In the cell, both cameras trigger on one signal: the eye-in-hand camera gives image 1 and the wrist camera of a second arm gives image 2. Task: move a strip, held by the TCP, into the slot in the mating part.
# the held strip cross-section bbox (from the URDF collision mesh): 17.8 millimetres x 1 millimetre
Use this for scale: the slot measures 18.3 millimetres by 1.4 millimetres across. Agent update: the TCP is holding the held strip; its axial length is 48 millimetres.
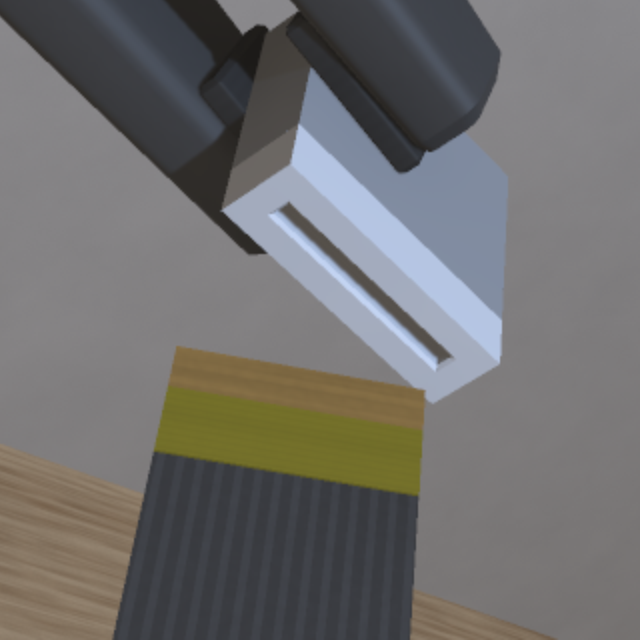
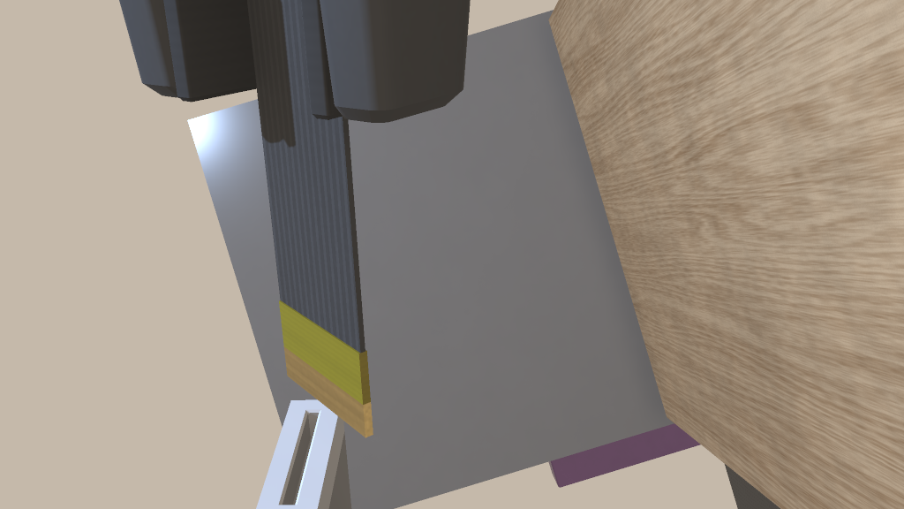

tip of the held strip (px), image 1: (300, 372)
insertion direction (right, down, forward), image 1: [0.02, -0.54, 0.84]
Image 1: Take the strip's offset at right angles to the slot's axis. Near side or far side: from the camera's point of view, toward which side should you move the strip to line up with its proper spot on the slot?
Near side
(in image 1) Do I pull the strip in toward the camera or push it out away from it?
Pull it in toward the camera, 2.0 mm.
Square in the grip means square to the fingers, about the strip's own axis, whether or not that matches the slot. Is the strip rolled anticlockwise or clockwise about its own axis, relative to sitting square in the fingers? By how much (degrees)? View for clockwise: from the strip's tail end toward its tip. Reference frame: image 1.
16.2 degrees clockwise
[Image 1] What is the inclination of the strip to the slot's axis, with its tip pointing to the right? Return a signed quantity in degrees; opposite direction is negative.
-1.4
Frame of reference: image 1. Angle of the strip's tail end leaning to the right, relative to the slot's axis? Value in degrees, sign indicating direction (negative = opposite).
1.4
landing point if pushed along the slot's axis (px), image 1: (313, 302)
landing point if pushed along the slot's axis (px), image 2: (332, 459)
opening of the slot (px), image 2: (301, 453)
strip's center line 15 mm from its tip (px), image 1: (278, 534)
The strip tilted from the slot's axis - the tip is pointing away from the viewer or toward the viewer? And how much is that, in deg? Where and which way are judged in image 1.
1.0 degrees toward
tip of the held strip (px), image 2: (327, 403)
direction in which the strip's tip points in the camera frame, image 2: [0.03, 0.94, 0.35]
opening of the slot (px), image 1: (364, 289)
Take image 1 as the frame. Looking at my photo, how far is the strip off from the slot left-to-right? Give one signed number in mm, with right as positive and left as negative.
-3.6 mm
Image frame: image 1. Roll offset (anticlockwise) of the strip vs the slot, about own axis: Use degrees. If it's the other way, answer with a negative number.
37.7
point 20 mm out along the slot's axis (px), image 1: (336, 486)
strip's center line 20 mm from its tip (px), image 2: (311, 238)
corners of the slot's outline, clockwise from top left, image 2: (307, 410), (318, 410), (294, 503), (281, 503)
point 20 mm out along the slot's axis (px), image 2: (284, 301)
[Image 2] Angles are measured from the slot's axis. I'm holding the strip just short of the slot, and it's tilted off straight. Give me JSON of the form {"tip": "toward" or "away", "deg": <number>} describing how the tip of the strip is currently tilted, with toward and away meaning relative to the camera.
{"tip": "toward", "deg": 1.7}
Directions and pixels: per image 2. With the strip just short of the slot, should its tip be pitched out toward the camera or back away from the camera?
Back away from the camera
